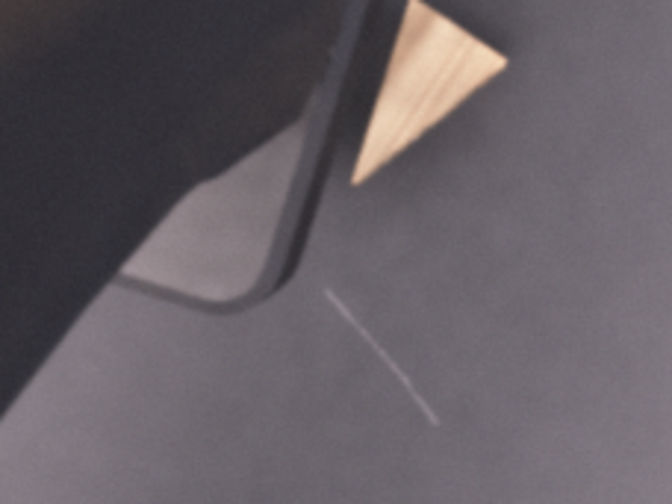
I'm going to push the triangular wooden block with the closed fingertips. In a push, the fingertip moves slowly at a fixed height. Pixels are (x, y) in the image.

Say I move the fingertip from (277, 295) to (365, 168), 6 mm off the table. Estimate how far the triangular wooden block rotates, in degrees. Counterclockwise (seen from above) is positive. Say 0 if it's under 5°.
0
